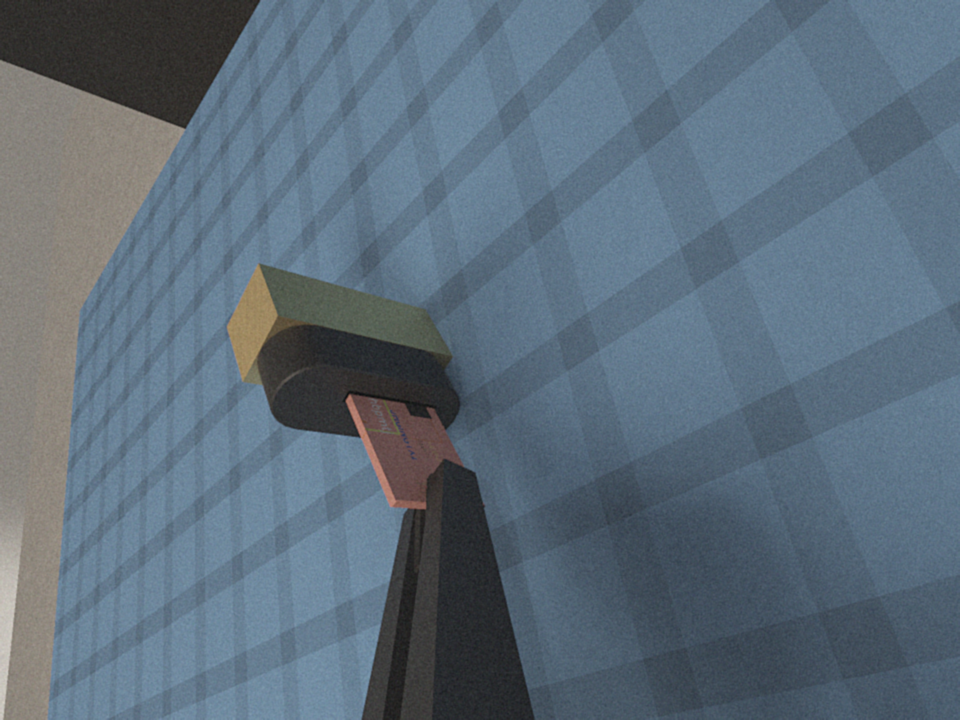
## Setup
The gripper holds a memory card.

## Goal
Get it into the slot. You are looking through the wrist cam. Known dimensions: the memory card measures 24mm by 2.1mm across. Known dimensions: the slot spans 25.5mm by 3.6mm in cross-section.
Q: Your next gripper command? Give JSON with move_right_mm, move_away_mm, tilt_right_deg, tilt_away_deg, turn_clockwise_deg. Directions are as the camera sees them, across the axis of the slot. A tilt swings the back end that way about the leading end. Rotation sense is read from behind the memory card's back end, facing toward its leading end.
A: {"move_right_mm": 0.1, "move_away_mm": 0.1, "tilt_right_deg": 0, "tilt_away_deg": 0, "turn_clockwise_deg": 0}
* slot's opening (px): [391, 403]
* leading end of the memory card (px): [391, 404]
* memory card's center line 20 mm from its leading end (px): [420, 465]
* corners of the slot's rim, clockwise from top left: [348, 390], [437, 405], [430, 416], [341, 401]
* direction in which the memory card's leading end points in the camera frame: [-0.40, -0.64, 0.66]
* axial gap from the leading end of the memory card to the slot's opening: 0 mm
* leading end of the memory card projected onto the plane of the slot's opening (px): [391, 403]
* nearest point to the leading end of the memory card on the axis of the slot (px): [391, 404]
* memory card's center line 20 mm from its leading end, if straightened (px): [420, 465]
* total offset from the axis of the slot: 0 mm
